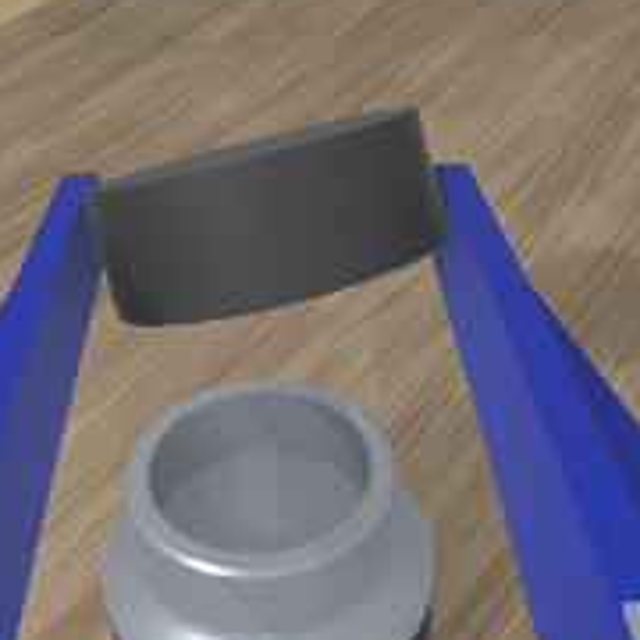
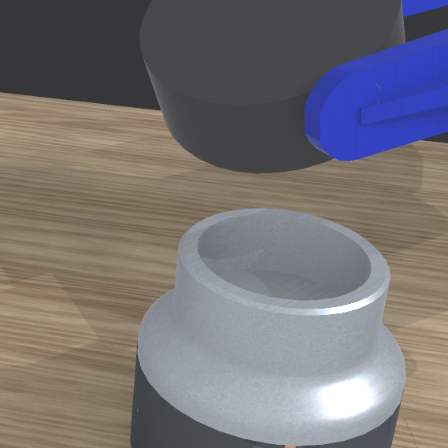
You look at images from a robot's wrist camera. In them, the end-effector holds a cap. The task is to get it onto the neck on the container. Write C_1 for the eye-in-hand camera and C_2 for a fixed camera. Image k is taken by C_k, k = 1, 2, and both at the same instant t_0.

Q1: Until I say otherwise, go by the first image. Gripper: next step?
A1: Tilt the cap's upper end 10.0 degrees to the right and 27.5 degrees nearer to the camera, pivoting on its lower end. Move the cap 6 mm to the left and 2 mm nearer to the camera. Then push it straight on.
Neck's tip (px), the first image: (259, 467)
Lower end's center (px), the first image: (282, 273)
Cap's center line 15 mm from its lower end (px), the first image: (256, 172)
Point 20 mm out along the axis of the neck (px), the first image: (251, 376)
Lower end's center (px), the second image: (280, 82)
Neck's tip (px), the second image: (283, 254)
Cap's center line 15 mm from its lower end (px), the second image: (268, 26)
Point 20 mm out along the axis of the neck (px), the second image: (295, 169)
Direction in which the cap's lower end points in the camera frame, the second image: [0.30, 0.65, 0.70]
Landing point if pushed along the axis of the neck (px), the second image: (258, 244)
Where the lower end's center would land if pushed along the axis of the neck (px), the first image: (293, 454)

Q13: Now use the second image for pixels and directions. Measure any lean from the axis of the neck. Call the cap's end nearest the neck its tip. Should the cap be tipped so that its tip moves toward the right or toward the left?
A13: Its tip should move toward the left.

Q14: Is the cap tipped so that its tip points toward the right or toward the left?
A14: Its tip points toward the right.
